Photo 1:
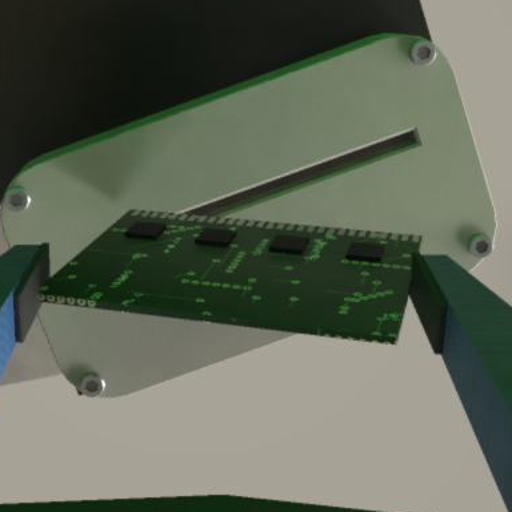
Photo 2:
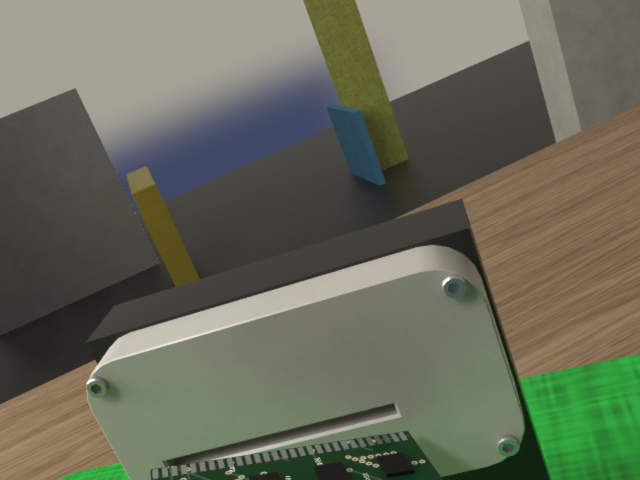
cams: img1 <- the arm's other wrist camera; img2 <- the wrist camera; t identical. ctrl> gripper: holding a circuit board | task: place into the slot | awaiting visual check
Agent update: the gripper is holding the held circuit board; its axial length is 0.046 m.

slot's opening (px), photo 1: (280, 185)
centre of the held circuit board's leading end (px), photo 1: (270, 225)
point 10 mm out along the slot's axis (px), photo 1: (287, 194)
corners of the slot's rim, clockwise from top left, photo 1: (142, 227), (414, 130), (418, 143), (147, 240)
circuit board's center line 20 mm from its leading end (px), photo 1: (246, 259)
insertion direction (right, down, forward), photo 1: [-0.06, -0.21, 0.98]
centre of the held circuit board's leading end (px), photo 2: (284, 451)
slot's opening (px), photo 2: (277, 439)
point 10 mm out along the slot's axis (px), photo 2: (271, 466)
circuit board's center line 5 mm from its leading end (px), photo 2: (289, 463)
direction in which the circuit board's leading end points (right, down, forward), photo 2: [-0.25, -0.26, 0.93]
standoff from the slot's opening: 11.8 mm
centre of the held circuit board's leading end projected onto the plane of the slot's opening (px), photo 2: (291, 420)
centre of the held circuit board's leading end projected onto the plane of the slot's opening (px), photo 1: (263, 213)
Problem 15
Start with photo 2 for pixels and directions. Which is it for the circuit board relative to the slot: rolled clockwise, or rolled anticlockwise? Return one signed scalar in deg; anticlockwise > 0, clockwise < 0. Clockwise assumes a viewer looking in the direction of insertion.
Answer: -20
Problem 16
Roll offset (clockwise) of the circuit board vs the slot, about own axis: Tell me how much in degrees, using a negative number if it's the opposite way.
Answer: 20
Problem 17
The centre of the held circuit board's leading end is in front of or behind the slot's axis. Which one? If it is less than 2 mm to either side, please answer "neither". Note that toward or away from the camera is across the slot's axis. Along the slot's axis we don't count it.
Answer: in front
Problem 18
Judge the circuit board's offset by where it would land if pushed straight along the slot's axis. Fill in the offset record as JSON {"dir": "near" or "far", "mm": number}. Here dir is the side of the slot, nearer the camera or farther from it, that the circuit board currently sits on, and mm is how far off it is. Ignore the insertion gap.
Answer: {"dir": "near", "mm": 6.6}
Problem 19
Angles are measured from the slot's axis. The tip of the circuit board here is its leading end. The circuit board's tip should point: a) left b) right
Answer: b
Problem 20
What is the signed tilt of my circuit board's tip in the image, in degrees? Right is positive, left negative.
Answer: -18°
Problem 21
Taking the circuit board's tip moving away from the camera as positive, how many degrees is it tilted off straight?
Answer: 11°
